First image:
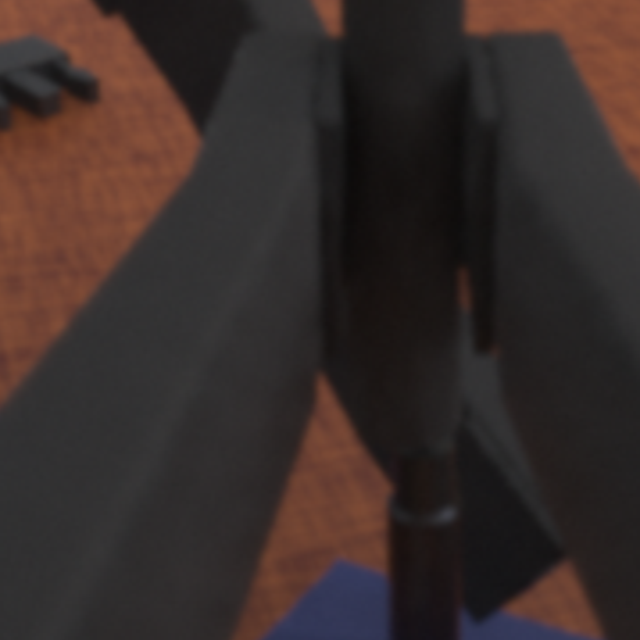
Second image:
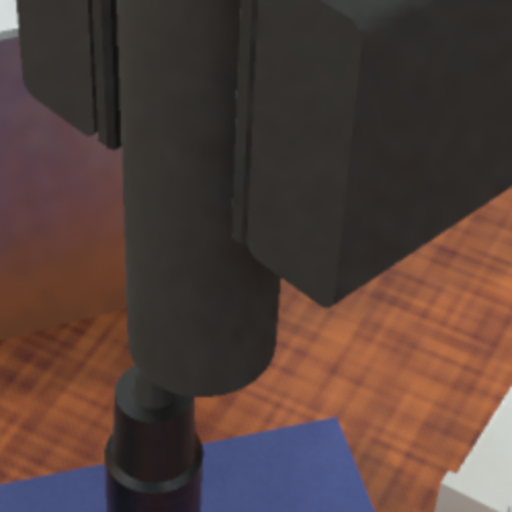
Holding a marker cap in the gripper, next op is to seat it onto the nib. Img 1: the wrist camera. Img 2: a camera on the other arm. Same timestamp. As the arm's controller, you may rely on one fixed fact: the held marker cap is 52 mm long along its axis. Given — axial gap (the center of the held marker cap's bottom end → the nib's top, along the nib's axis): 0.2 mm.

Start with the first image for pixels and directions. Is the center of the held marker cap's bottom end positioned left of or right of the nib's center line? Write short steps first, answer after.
Leading end at [404, 419], nib at [422, 403]
Gap along the axis ≈ 0.2 mm
Pushed straight on, it lands at [404, 420]
Its miss has a component of 19.1 px left
Scale that way ≈ 9.84 px/mm
Offset = 19.1 / 9.84 = 1.9 mm
So: Left

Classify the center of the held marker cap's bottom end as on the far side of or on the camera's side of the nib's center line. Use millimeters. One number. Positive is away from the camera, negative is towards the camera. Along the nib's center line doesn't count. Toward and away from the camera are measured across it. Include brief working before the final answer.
The first image: leading end at [404, 419], nib at [422, 403]
The second image: leading end at [202, 342], nib at [154, 351]
Let g be the gap along the axis, d the offset away from the first image's camera, and s the offset to the right in the first image
s ≈ -1.9 mm
In the first image it looks -1.6 mm out along the axis: 0.83 g + 0.56 d = -1.6
In the second image it looks 0.7 mm out along the axis: 0.65 g - 0.52 d + 0.56 s = 0.7
Solving: g = 0.2 mm, d = -3.1 mm
So: -3.1

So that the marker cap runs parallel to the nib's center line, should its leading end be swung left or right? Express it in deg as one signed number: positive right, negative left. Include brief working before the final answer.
Leading end at [404, 419]
30 mm back along its center line: [403, 153]
If it were straight, that would be at [399, 153]
The difference has a component of 3.9 px right
At about 10.75 px/mm, that's 3.9 / 10.75 = 0.4 mm
Its rear end leans asin(0.4 / 30) = 1° that way, so its leading end points left
So: 1
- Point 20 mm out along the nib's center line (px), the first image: [421, 234]
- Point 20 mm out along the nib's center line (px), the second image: [155, 159]
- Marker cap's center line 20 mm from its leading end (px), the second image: [206, 148]
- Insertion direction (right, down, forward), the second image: [-0.05, 0.68, 0.73]
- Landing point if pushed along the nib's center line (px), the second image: [202, 343]
